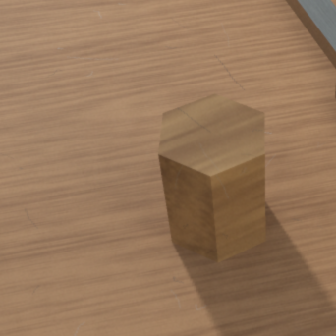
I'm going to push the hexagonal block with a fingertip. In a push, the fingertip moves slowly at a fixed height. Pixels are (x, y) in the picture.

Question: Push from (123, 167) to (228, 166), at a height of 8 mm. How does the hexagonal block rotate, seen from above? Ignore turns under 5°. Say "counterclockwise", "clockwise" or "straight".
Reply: clockwise
